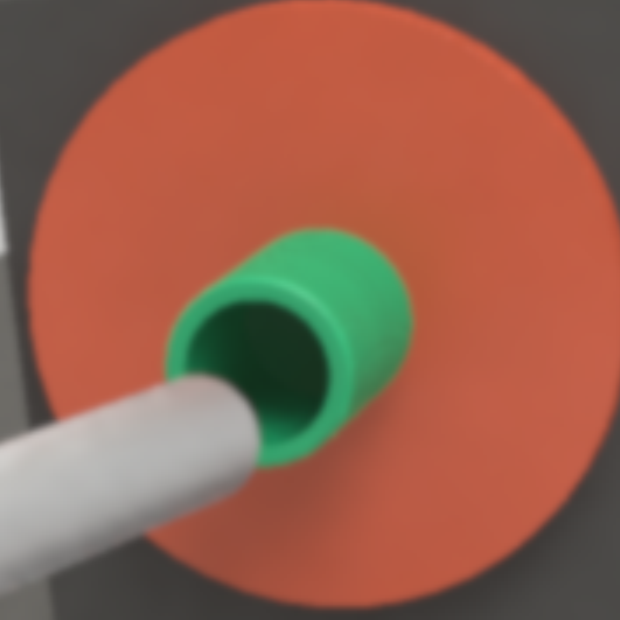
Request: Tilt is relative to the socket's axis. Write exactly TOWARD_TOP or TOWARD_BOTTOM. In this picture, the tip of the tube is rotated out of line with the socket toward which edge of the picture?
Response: TOWARD_BOTTOM
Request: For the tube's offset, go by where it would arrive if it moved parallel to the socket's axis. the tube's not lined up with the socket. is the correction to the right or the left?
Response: to the left
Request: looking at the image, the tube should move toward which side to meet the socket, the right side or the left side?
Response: the left side
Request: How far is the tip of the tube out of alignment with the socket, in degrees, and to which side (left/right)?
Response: 8 degrees, right
